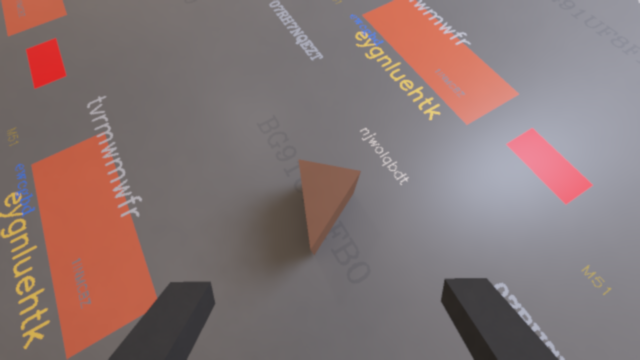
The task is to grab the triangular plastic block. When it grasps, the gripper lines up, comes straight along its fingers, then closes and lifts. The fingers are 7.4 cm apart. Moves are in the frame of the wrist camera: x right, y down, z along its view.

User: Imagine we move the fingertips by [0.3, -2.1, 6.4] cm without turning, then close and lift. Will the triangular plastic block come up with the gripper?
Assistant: No.

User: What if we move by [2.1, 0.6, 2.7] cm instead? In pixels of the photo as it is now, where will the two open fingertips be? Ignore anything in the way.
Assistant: [288, 276] and [458, 274]

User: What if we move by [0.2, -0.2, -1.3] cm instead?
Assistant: [201, 301] and [471, 298]

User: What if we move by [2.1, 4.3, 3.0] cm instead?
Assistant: [290, 354] and [455, 353]

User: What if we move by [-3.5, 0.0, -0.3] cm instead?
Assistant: [101, 293] and [334, 291]

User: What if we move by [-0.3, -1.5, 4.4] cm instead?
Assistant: [244, 220] and [391, 218]

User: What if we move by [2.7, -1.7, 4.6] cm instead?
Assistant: [305, 216] and [450, 214]

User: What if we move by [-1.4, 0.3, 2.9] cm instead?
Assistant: [210, 268] and [376, 266]
